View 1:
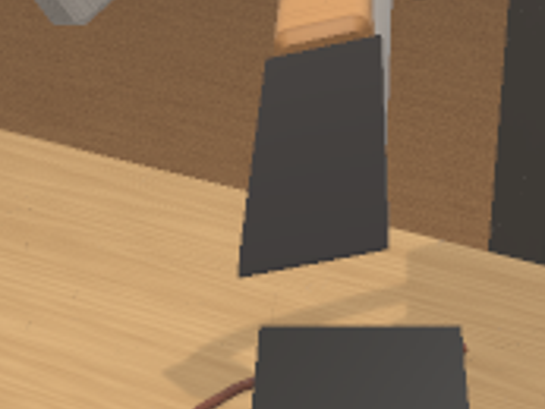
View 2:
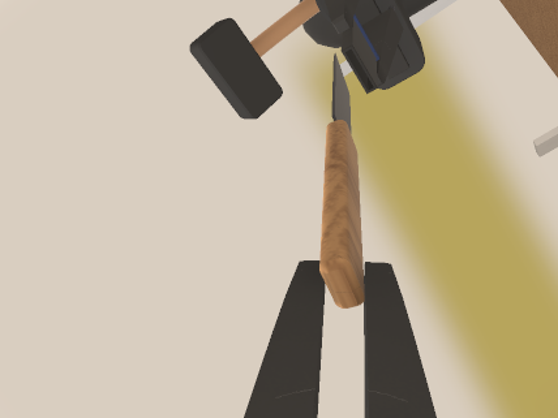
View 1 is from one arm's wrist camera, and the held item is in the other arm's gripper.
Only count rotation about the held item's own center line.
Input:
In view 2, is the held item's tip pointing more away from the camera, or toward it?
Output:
away
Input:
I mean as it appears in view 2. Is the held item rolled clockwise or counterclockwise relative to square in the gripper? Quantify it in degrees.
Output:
counterclockwise, 20°
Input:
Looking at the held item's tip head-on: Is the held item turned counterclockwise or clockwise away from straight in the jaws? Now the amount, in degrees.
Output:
clockwise, 20°
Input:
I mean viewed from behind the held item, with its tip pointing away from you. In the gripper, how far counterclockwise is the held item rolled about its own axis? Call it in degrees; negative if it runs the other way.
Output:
20
